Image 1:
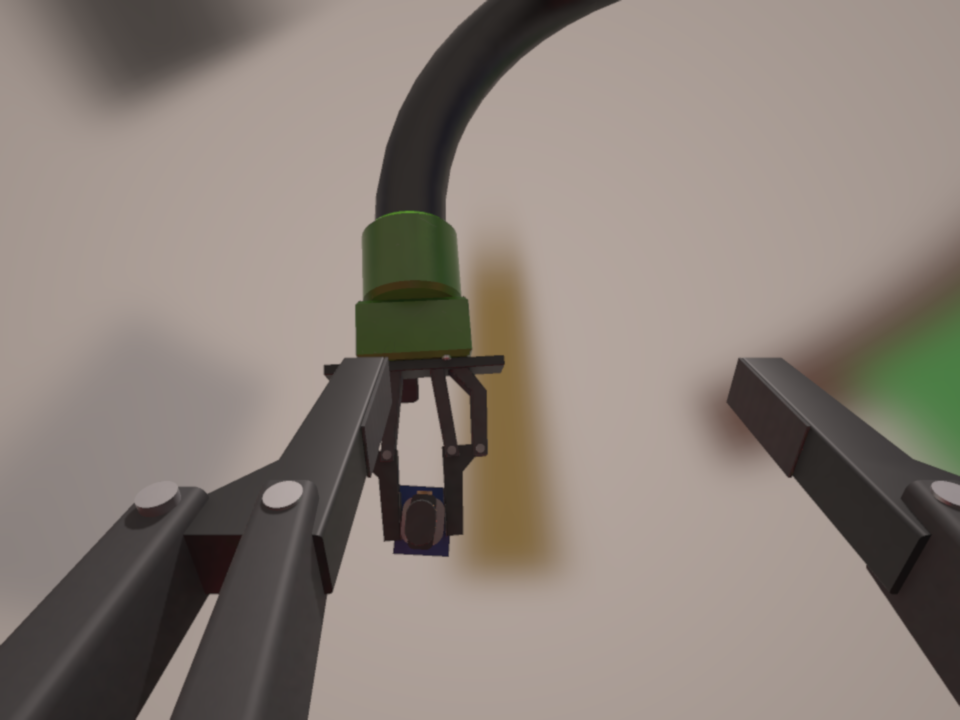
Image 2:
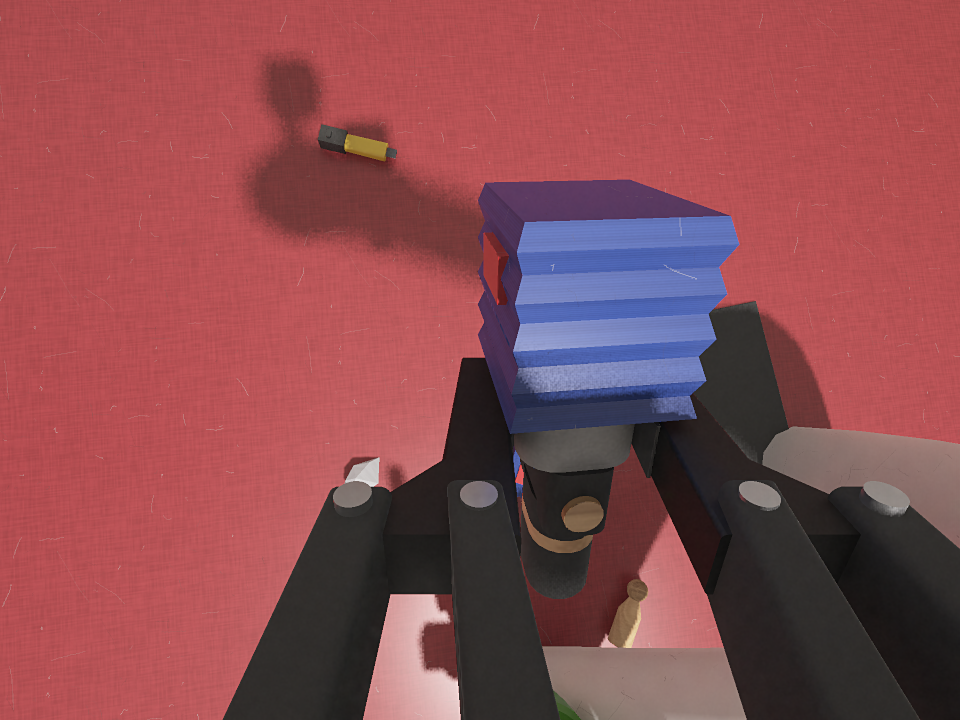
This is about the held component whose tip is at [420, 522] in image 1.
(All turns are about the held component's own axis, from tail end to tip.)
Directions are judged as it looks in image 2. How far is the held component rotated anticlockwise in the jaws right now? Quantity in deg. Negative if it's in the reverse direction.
8
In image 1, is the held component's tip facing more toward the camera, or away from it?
toward
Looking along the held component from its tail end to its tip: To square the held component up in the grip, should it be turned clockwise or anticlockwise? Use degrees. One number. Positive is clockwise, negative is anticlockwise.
8
